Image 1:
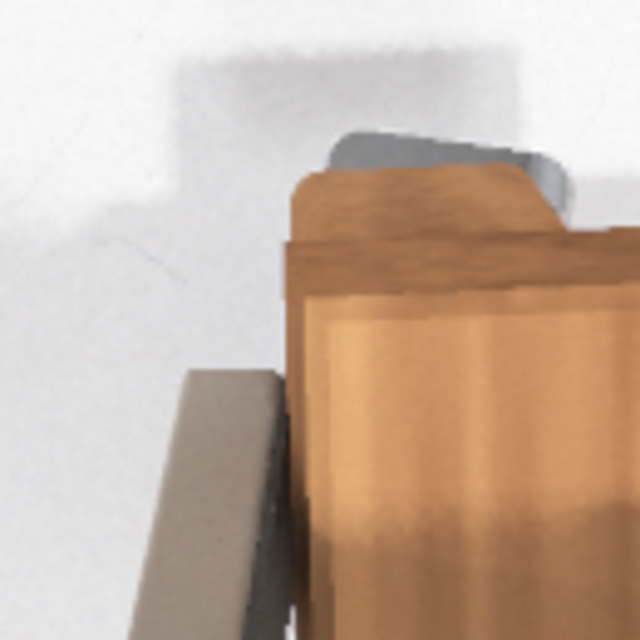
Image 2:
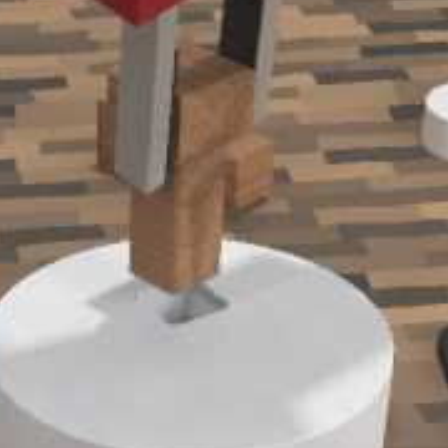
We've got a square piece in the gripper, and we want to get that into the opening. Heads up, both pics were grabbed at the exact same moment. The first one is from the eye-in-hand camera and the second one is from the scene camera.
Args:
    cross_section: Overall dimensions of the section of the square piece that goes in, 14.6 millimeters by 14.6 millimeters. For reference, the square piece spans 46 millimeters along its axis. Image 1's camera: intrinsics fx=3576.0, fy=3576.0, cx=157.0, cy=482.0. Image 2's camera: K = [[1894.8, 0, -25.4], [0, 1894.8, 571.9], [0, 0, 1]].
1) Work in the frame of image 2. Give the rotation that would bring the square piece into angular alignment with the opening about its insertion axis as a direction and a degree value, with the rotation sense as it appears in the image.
clockwise 10 deg
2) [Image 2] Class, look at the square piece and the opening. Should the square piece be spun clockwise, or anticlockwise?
clockwise
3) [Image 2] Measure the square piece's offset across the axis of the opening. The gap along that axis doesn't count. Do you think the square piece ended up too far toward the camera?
Yes
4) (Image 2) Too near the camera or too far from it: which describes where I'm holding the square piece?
Too near the camera.
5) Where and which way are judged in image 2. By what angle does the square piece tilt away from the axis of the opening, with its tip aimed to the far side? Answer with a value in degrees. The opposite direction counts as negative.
0
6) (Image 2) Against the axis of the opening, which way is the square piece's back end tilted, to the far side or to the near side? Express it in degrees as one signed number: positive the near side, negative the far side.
0
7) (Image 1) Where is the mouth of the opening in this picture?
(435, 262)
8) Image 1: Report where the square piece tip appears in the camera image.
(413, 285)
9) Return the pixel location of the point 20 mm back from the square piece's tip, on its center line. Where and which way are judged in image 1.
(455, 368)
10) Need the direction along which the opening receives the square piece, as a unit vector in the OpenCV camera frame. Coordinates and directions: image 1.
[-0.05, -0.28, 0.96]
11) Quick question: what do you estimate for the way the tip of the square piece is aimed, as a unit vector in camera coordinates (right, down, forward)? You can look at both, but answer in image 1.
[-0.05, -0.28, 0.96]
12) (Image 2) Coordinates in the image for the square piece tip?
(174, 272)
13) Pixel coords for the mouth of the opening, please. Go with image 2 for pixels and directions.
(181, 300)
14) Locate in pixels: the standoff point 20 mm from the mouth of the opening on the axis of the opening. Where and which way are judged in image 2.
(185, 216)
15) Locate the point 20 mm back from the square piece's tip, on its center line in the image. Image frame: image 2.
(177, 186)
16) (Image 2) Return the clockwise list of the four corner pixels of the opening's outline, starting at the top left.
(132, 294), (190, 275), (231, 305), (172, 326)
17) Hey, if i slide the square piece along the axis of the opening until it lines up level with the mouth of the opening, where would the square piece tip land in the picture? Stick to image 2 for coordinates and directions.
(172, 303)
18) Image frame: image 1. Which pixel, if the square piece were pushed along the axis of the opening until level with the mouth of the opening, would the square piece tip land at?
(398, 258)
